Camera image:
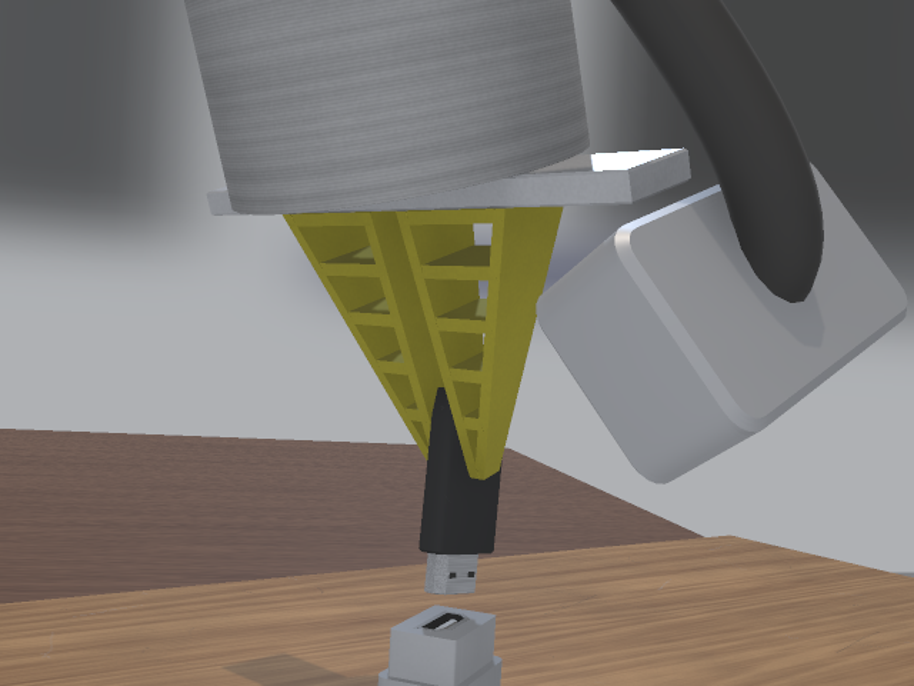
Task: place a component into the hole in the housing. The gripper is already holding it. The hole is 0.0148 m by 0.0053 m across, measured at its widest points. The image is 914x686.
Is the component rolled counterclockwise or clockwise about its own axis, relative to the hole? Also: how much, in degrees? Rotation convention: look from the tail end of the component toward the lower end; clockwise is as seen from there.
20.5° clockwise
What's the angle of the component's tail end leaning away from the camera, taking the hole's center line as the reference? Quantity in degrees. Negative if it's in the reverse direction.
5.4
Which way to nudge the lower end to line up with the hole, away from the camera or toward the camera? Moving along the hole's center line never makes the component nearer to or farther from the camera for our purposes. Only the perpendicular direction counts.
Toward
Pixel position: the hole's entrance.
(445, 621)
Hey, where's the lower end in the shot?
(452, 592)
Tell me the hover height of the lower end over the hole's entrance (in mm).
6
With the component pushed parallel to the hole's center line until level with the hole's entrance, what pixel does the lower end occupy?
(451, 618)
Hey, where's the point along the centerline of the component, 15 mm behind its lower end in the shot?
(459, 525)
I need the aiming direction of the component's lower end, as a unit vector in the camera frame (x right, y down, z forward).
[-0.10, 0.99, -0.08]
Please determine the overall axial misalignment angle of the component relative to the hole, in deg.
5.7
